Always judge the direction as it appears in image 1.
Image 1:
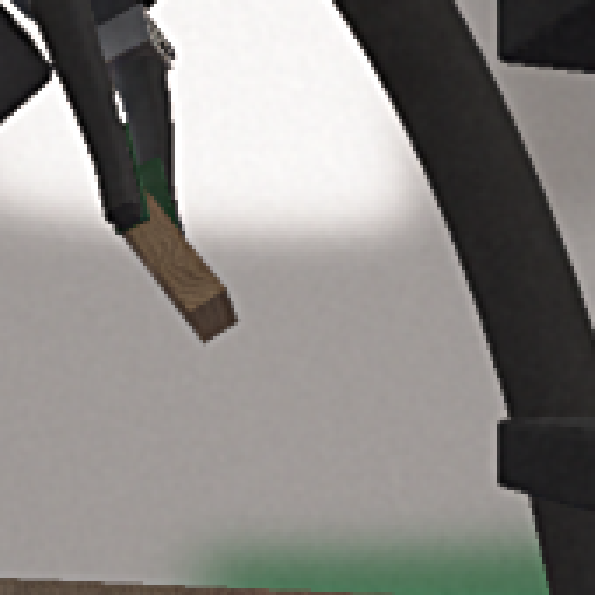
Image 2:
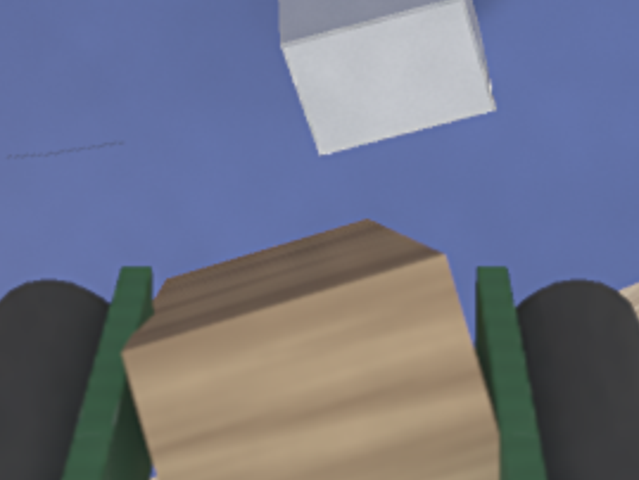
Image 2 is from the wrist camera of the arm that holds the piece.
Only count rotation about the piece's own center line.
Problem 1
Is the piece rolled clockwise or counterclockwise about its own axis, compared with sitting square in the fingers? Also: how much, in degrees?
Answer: Clockwise, 16.5°
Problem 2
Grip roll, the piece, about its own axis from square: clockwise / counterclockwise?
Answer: Clockwise
